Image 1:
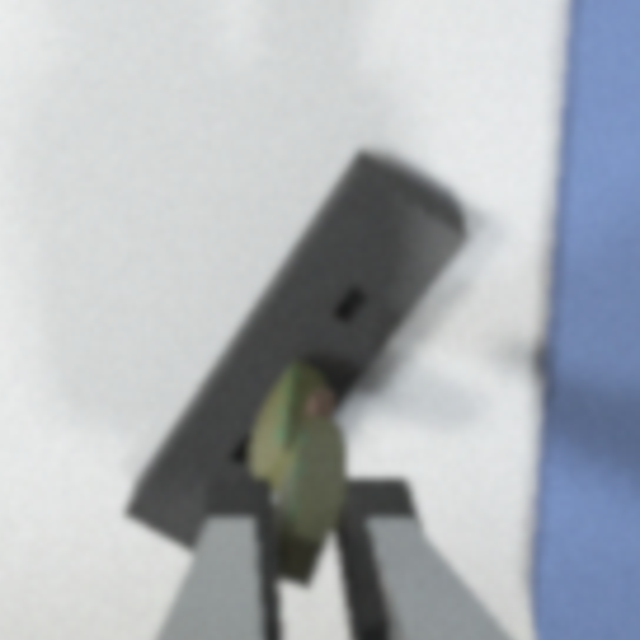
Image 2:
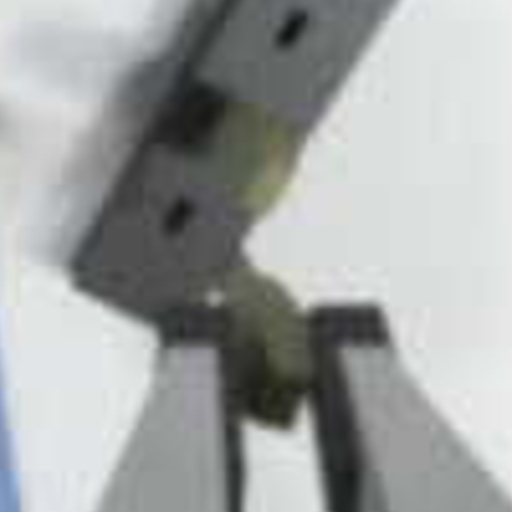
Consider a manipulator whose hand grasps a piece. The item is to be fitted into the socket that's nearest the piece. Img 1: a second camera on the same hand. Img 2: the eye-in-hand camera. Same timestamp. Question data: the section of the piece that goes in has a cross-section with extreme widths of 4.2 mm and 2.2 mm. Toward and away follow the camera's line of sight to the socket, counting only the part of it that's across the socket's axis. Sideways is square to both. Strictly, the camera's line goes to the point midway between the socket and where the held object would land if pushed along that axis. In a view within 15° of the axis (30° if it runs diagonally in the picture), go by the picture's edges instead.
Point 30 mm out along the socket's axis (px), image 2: [213, 319]
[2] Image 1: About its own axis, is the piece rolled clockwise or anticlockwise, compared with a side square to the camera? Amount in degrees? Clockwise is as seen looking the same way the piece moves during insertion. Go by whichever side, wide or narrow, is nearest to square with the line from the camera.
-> Unclear from this view: probably between 35° clockwise and 2° clockwise. A closer look or another angle would help.
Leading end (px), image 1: [318, 406]
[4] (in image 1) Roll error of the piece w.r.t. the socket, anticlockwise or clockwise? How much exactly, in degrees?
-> Unclear from this view: somewhere between 8° anticlockwise and 41° anticlockwise. A closer look or another angle would help.
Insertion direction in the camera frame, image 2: [-0.06, -0.45, 0.89]
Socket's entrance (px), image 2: [178, 216]
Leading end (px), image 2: [229, 265]
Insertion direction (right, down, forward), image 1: [0.16, -0.57, 0.81]
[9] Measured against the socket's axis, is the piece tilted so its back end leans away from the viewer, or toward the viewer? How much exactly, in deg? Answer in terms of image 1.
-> 0°
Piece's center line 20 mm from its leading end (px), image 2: [263, 350]
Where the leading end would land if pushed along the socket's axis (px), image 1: [327, 322]
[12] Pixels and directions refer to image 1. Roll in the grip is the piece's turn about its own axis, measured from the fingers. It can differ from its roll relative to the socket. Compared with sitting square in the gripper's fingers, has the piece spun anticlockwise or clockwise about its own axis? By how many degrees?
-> Unclear from this view: probably between 38° clockwise and 5° clockwise. I'd look again from closer, or from another side.
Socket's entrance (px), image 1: [350, 305]
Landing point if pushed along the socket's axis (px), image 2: [200, 195]
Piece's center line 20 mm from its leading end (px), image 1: [308, 502]
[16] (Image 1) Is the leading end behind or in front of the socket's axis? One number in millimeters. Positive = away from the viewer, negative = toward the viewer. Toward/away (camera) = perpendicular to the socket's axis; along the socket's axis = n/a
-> 2.4
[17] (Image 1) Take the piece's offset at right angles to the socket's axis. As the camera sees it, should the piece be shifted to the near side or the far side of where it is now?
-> the near side
